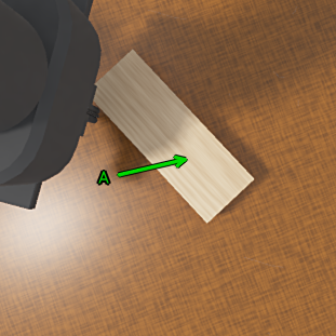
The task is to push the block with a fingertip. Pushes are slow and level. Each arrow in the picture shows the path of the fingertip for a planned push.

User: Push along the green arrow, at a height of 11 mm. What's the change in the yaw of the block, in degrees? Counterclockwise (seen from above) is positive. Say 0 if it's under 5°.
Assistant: 23
